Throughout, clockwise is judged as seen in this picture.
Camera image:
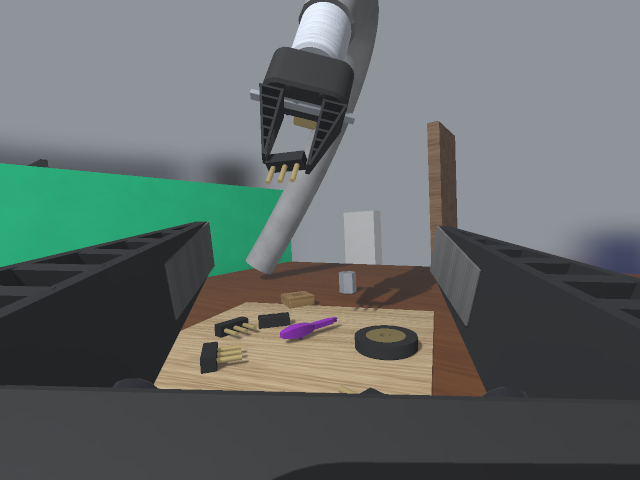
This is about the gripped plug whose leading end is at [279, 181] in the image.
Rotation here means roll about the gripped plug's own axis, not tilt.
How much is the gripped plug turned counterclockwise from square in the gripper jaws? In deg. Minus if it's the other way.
23.4
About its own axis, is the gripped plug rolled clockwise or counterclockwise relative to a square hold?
Counterclockwise
